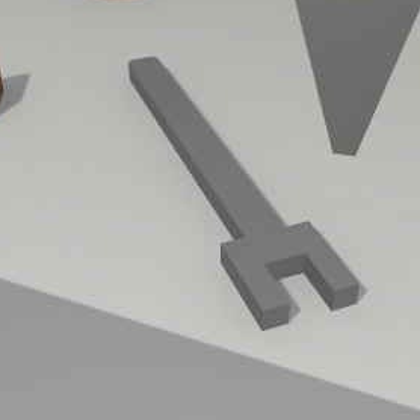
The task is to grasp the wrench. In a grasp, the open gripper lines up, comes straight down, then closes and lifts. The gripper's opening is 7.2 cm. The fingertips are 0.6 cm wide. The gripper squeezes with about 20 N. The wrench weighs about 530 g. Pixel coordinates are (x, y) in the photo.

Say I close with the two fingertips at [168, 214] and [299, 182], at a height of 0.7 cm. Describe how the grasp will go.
It's held firmly, and lifts cleanly.
